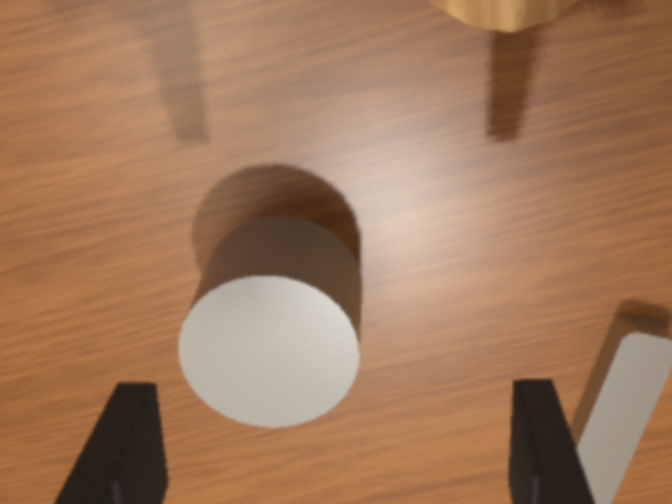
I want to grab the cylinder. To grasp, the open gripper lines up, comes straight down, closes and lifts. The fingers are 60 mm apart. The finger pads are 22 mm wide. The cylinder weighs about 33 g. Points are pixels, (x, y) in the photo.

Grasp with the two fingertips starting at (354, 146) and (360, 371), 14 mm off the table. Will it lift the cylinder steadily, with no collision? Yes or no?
No
